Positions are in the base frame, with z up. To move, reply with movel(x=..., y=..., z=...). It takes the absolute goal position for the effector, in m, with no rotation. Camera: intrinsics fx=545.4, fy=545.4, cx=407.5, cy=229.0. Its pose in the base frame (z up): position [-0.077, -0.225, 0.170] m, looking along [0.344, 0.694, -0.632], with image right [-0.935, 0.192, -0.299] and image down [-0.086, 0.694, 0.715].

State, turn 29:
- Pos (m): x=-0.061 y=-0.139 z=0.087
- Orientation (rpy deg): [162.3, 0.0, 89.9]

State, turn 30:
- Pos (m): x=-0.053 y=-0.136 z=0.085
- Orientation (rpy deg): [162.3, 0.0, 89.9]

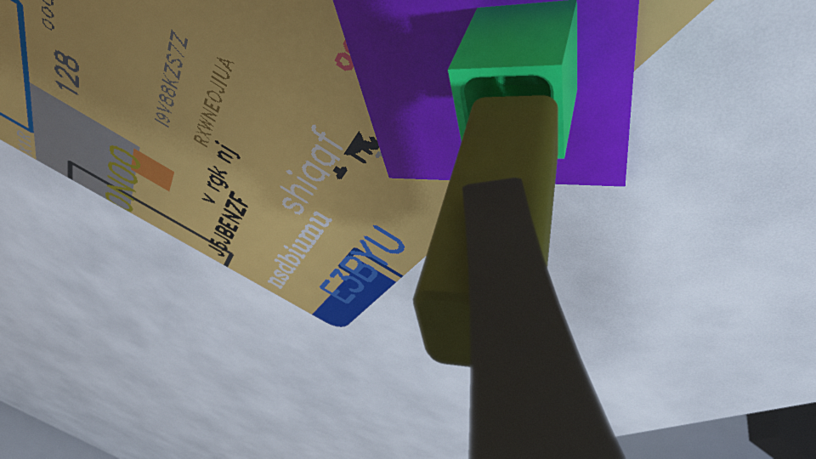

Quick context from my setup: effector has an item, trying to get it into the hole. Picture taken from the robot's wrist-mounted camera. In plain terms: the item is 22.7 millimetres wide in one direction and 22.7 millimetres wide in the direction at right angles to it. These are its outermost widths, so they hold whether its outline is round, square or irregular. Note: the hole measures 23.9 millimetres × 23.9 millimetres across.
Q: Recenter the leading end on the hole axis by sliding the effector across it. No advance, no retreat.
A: movel(x=-0.050, y=-0.137, z=0.085)
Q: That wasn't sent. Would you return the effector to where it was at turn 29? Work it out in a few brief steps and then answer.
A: Now at x=-0.053 y=-0.136 z=0.085
Move by x=-0.008 y=-0.003 z=0.002
x: -0.053 - 0.008 = -0.061
y: -0.136 - 0.003 = -0.139
z: 0.085 + 0.002 = 0.087
Answer: movel(x=-0.061, y=-0.139, z=0.087)
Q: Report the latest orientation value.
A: [162.3, 0.0, 89.9]
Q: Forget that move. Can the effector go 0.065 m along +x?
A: movel(x=0.012, y=-0.136, z=0.085)
